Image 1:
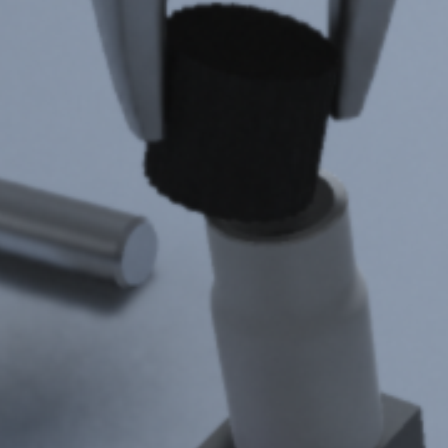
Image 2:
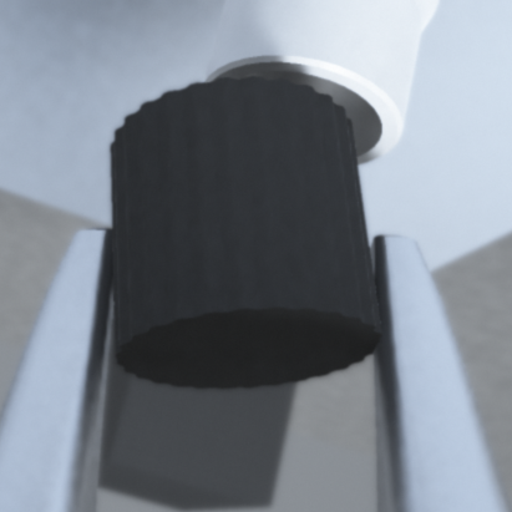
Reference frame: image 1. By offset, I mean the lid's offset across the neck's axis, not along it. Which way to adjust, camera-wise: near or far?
Far.

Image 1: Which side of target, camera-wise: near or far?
Near.

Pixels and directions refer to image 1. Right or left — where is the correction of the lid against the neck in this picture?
Right

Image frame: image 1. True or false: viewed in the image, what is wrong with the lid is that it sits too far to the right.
False

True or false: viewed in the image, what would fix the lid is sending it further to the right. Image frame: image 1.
True

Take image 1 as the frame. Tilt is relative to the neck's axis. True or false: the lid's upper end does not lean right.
false

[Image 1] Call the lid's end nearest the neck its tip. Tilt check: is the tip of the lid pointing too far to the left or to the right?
left

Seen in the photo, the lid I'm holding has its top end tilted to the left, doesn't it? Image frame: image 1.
No

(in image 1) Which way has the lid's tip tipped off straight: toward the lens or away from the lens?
Toward the lens, by 7°.

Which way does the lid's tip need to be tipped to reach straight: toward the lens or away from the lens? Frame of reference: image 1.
Away from the lens, by 7°.
